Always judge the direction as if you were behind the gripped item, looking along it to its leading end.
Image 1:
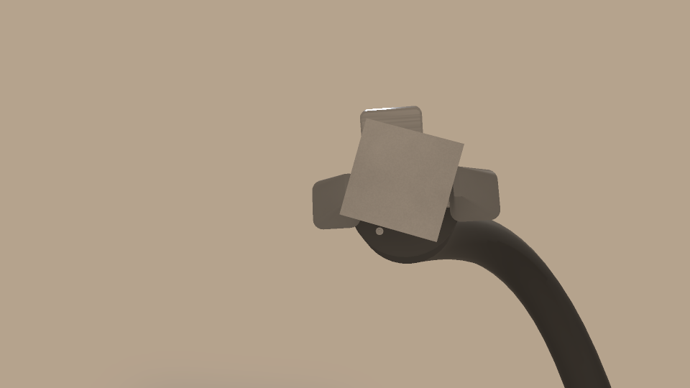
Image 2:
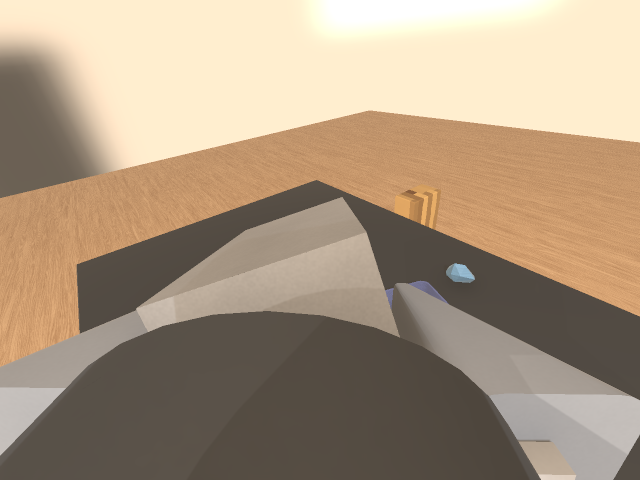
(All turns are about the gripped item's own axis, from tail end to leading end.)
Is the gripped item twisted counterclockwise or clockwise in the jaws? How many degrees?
Counterclockwise, 19 degrees
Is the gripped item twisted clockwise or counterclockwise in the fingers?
Counterclockwise
